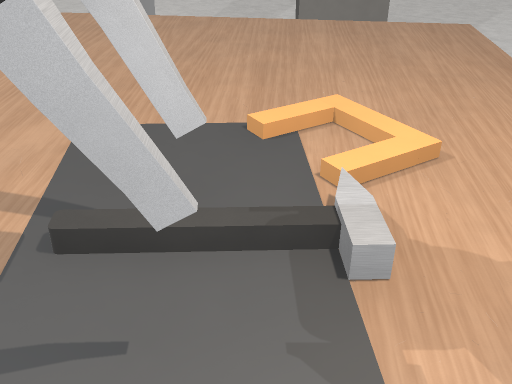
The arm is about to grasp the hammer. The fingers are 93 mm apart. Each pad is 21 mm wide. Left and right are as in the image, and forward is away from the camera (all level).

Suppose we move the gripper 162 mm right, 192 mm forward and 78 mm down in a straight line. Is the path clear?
No.
